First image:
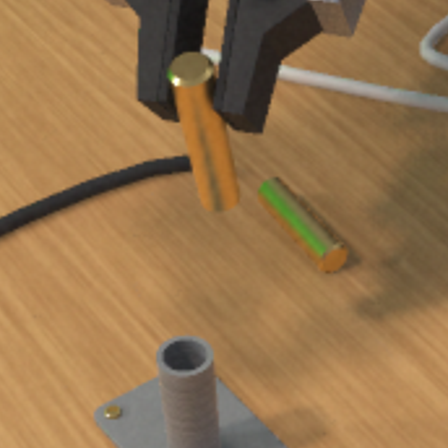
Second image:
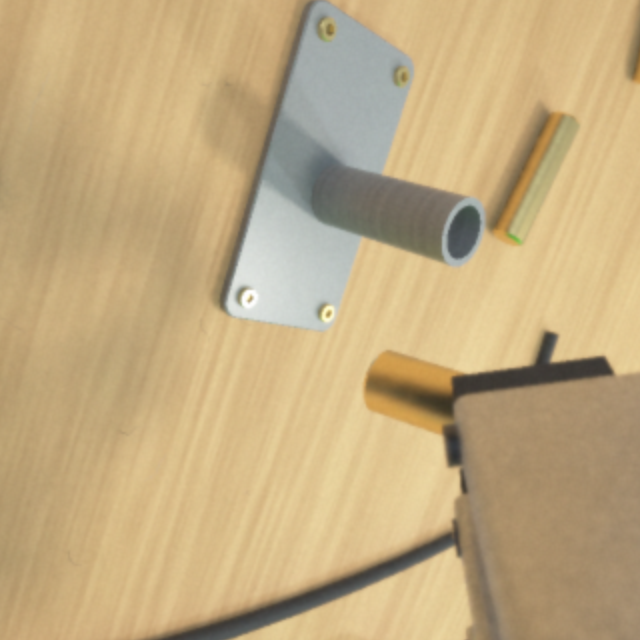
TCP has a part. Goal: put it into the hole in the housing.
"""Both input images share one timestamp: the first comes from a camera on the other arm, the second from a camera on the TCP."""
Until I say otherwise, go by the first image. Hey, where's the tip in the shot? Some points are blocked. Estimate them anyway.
(221, 199)
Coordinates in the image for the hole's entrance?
(184, 355)
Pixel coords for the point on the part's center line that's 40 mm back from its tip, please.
(192, 77)
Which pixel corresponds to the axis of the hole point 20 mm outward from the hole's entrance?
(178, 294)
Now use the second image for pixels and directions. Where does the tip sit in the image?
(376, 379)
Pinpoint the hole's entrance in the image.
(464, 232)
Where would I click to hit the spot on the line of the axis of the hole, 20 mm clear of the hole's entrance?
(546, 256)
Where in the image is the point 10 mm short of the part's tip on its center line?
(427, 395)
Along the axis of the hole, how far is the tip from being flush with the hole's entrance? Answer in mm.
15.1 mm
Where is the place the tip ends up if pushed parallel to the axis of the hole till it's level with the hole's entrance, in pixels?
(316, 350)
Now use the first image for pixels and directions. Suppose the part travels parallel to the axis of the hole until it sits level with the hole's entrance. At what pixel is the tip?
(224, 245)
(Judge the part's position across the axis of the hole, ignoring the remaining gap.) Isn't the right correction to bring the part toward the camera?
Yes
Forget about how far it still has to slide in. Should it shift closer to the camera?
Yes
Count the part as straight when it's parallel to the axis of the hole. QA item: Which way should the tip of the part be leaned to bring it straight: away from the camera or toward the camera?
The tip should be leaned 10° toward the camera.
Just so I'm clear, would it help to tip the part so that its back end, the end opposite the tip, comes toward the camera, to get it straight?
No
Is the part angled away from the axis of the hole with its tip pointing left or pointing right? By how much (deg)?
Right, 7°
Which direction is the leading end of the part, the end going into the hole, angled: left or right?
right
